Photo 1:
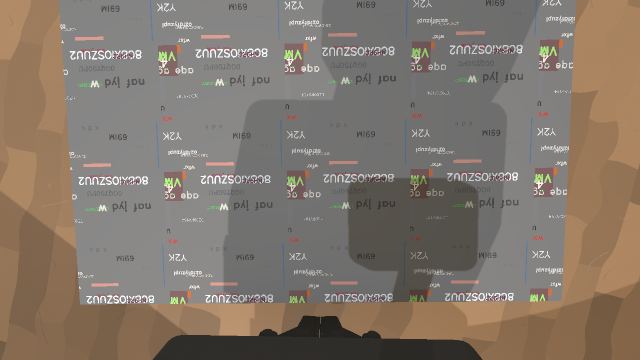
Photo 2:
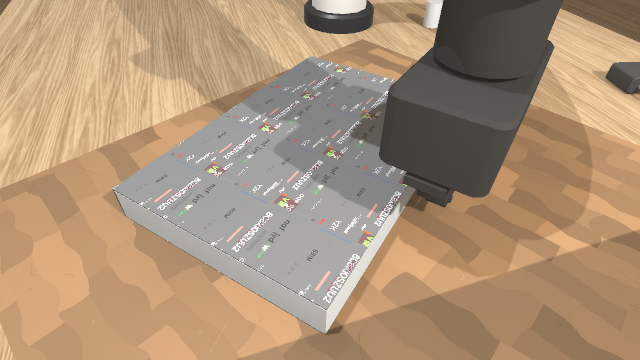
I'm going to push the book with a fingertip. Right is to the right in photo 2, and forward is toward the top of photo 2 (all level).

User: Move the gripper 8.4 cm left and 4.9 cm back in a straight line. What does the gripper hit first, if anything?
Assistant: The book
